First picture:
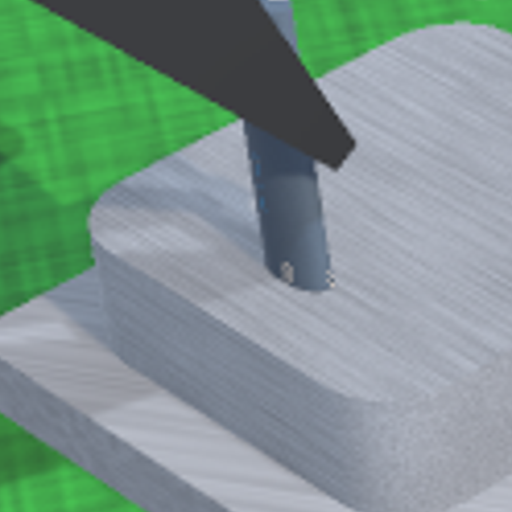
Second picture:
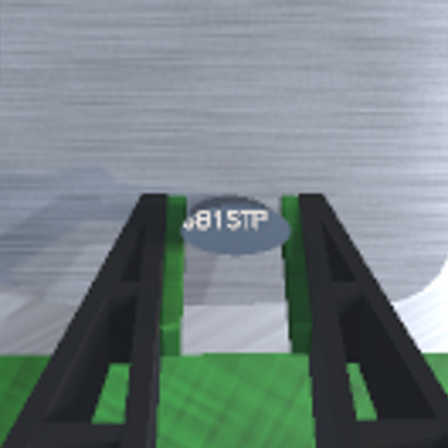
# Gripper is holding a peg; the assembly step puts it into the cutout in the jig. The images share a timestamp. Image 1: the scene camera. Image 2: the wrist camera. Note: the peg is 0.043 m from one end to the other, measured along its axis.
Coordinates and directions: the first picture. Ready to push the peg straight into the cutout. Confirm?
Yes. It's lined up and straight, so slide it straight in.
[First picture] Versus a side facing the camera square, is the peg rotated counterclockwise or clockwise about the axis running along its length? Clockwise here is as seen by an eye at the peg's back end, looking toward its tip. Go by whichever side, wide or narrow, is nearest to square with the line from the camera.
counterclockwise
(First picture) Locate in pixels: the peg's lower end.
x=298, y=270
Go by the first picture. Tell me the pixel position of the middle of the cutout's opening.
x=298, y=271
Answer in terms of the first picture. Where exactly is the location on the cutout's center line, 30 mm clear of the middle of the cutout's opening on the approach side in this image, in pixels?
x=271, y=78
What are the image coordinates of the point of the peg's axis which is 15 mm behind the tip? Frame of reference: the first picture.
x=284, y=175
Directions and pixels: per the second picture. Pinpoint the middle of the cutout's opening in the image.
x=230, y=215
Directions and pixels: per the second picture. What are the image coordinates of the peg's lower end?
x=230, y=215
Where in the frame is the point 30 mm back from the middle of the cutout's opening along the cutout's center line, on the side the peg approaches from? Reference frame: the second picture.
x=234, y=222
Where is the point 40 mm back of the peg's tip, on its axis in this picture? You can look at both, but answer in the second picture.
x=235, y=229
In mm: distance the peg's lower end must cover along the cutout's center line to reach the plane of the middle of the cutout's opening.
0.2 mm
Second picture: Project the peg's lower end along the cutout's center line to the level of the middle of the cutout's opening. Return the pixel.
x=230, y=215
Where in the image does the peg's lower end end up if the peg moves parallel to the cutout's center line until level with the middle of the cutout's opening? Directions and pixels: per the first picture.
x=299, y=271
